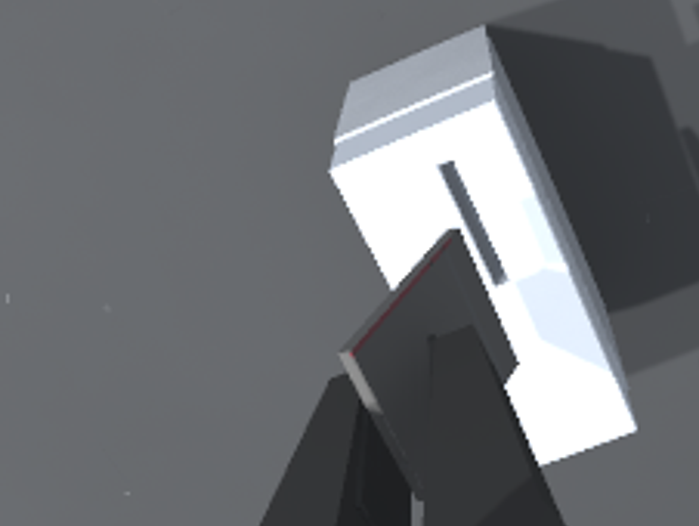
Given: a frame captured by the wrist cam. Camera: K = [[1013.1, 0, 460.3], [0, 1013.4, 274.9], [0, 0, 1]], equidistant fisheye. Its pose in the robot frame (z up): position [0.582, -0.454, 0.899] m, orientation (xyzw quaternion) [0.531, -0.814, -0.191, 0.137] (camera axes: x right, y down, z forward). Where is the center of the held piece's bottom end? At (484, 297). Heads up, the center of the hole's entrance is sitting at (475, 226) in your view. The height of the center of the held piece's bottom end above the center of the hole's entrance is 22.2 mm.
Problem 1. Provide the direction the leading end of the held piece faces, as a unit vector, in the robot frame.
[-0.07, -0.44, -0.90]
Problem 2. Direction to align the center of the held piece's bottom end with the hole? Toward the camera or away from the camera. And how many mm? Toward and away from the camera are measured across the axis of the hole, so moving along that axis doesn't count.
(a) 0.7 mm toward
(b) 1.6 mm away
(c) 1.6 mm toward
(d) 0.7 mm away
c
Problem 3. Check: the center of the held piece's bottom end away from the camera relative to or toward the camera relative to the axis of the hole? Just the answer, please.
Away
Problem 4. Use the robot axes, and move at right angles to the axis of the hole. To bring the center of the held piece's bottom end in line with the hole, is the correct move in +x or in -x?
+x
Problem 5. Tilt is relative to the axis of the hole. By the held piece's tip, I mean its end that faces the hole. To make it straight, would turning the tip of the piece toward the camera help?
No
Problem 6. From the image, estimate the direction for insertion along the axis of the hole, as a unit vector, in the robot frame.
[0.00, 0.00, -1.00]
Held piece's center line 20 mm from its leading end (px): (426, 375)
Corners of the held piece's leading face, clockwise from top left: (447, 228), (459, 225), (520, 362), (508, 363)
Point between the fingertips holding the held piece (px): (420, 382)
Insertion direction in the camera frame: [-0.02, -0.46, 0.89]
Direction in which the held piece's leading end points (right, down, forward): [0.41, -0.51, 0.76]
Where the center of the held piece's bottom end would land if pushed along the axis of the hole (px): (479, 234)
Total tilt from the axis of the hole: 26 deg
